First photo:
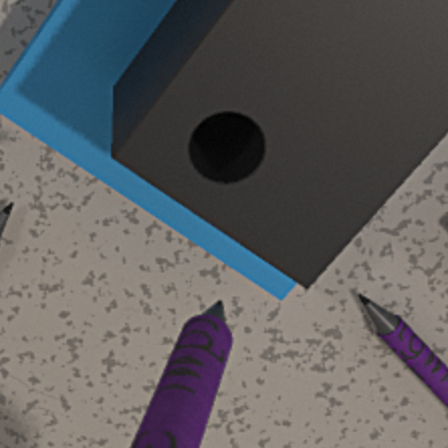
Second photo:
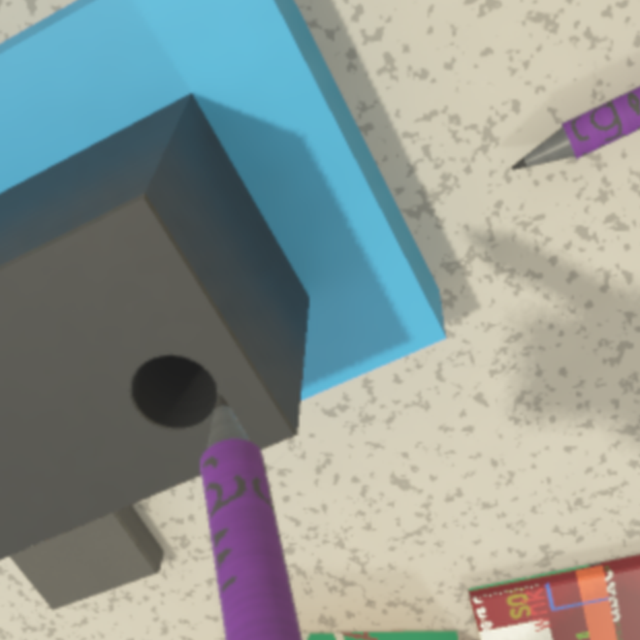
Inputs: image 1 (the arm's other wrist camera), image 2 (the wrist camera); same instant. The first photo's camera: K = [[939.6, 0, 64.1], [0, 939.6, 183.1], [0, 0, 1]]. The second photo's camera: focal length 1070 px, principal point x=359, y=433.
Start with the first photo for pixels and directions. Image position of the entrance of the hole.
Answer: x=226, y=148
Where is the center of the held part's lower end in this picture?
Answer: x=220, y=302
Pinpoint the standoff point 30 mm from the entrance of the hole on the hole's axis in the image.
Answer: x=250, y=221
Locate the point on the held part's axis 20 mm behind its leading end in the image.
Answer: x=194, y=369
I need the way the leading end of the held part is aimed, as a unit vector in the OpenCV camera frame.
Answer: [0.31, -0.31, 0.90]
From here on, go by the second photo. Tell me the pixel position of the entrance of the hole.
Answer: x=174, y=393
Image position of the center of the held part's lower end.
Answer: x=220, y=397
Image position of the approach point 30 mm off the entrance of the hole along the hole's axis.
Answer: x=137, y=524
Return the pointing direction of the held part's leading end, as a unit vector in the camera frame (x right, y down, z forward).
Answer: [-0.21, -0.65, 0.73]
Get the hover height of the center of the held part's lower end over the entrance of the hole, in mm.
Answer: 22.3
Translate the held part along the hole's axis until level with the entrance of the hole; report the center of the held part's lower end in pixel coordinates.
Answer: x=238, y=311
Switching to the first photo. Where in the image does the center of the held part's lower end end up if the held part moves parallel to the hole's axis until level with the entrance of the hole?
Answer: x=207, y=239
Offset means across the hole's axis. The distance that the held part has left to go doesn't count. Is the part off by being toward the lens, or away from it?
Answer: Away from the lens, 14.8 mm.
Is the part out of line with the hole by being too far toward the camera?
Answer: No
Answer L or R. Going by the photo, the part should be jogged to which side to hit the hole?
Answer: R
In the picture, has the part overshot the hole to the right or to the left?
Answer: It has overshot to the left.
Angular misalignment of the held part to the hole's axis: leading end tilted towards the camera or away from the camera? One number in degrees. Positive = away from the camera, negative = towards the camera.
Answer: 5.9
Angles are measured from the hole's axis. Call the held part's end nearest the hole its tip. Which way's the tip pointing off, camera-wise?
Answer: Away from the camera.
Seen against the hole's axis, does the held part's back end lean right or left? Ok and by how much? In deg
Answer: 13.6 degrees left
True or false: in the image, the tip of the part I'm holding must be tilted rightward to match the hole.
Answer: False
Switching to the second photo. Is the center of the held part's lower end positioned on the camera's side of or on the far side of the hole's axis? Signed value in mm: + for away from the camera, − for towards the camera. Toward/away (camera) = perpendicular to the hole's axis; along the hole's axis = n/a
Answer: -15.2
